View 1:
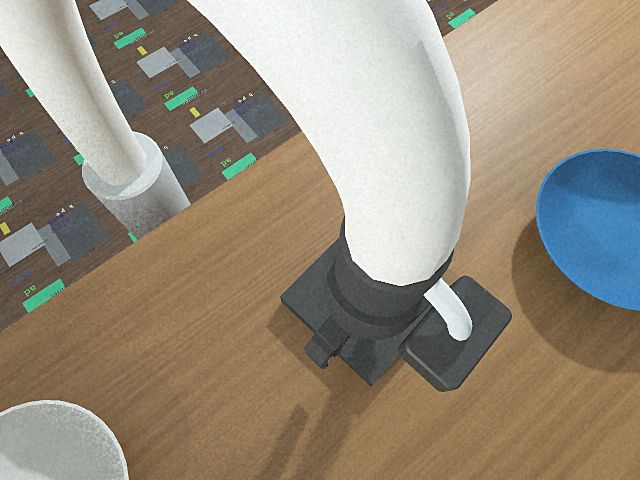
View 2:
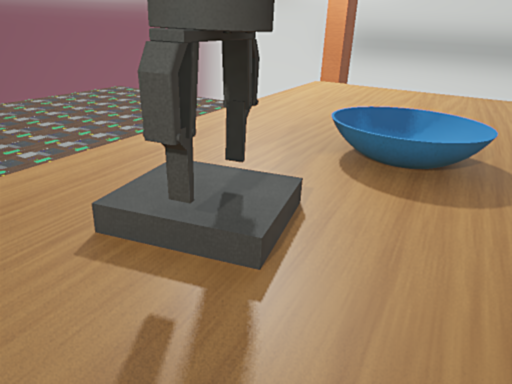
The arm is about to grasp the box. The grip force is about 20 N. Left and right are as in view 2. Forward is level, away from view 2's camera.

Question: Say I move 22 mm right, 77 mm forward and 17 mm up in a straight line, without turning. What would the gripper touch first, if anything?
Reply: Nothing
